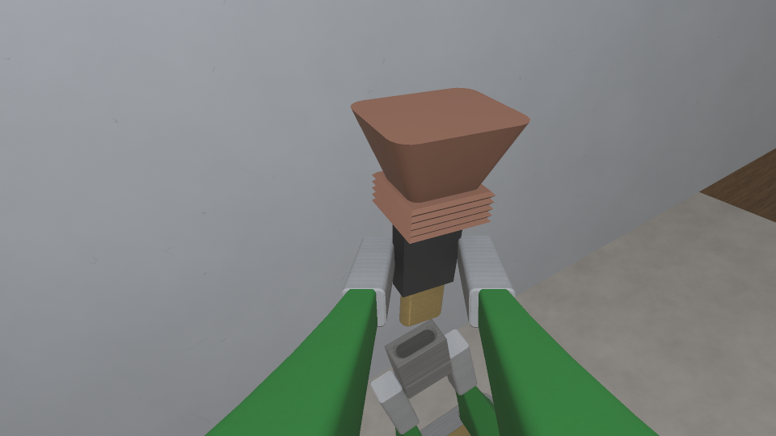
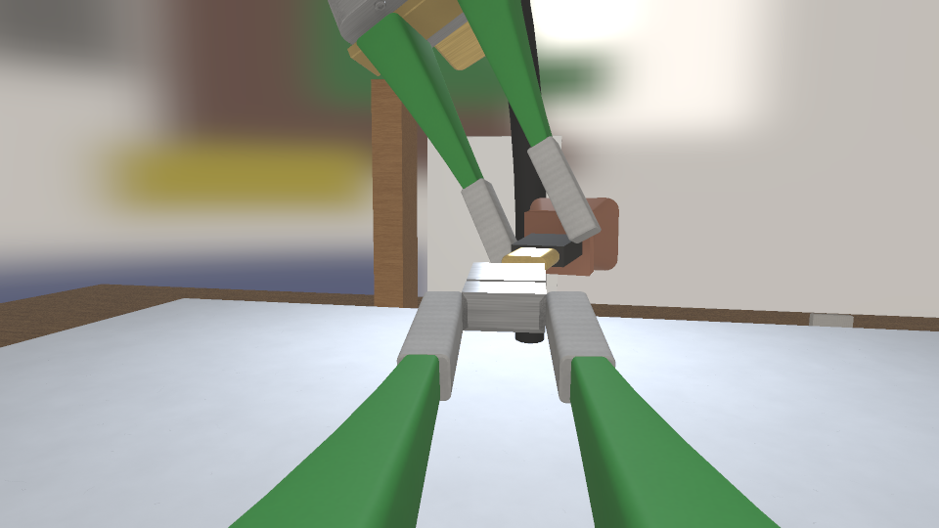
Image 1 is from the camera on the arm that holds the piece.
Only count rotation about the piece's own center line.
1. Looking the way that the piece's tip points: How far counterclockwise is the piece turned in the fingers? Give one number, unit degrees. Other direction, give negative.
+29
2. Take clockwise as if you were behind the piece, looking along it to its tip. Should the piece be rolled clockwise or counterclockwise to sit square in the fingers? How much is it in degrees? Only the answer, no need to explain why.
clockwise, 29°
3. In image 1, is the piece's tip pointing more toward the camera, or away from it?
away
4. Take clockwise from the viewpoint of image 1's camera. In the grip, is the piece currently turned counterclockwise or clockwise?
counterclockwise
